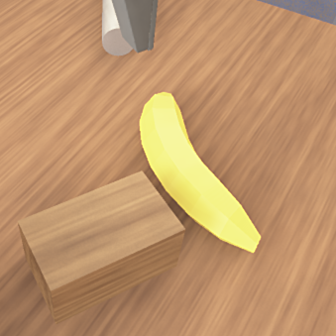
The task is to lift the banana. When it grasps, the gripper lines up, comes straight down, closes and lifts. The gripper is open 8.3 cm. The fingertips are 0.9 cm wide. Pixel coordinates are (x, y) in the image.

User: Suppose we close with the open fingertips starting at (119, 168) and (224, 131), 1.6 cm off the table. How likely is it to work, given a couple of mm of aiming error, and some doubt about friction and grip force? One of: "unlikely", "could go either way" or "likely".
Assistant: could go either way
